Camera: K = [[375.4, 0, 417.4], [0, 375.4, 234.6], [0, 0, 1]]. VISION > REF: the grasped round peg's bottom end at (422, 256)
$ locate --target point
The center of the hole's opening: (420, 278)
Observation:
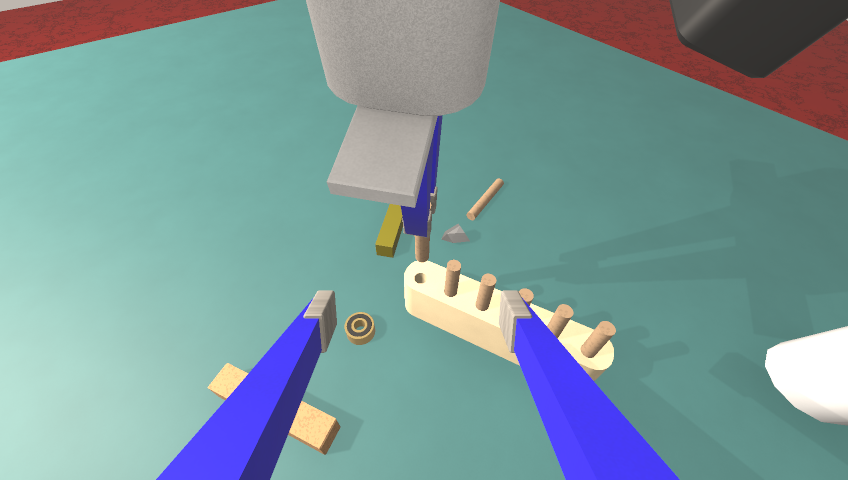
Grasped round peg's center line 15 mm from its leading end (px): (422, 246)
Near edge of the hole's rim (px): (420, 283)
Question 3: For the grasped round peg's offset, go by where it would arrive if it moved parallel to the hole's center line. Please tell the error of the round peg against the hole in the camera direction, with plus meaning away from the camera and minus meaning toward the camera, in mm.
-1.4 mm
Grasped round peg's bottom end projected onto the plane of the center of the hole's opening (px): (421, 279)
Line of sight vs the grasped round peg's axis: 26°
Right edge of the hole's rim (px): (427, 278)
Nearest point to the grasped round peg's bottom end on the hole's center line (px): (421, 254)
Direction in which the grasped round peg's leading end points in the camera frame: [0.01, 0.49, 0.87]
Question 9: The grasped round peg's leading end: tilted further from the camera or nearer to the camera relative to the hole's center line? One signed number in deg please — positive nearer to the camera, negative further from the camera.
-11
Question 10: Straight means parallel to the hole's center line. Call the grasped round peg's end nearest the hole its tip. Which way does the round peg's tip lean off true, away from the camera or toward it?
Away
